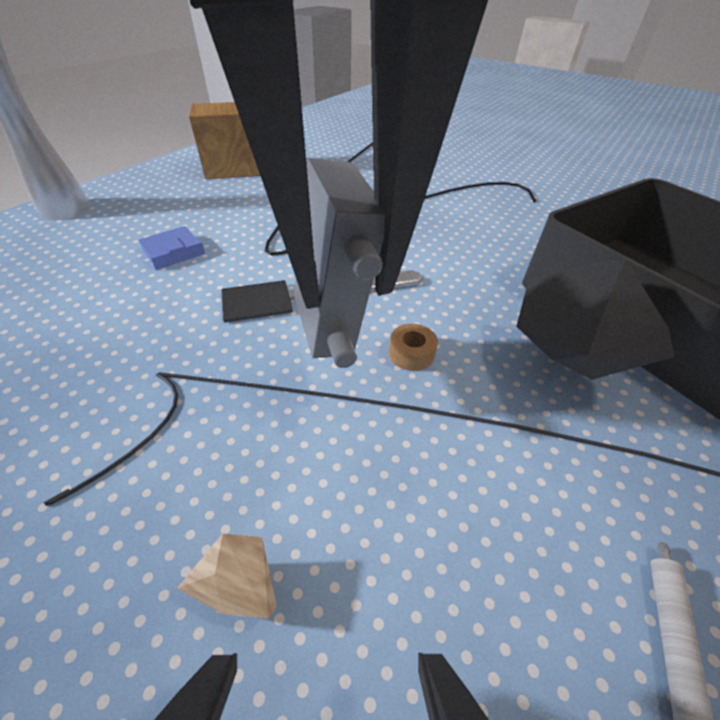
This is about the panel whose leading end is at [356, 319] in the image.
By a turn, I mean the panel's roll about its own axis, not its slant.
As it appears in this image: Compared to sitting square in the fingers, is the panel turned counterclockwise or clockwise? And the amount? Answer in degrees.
12 degrees clockwise
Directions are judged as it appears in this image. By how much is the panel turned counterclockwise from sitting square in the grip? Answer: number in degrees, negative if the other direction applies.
-12
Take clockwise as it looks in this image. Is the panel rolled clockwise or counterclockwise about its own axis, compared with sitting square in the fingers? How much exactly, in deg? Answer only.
12 degrees clockwise
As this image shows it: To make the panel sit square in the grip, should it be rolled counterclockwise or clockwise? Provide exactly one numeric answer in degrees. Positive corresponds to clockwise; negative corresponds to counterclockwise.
-12
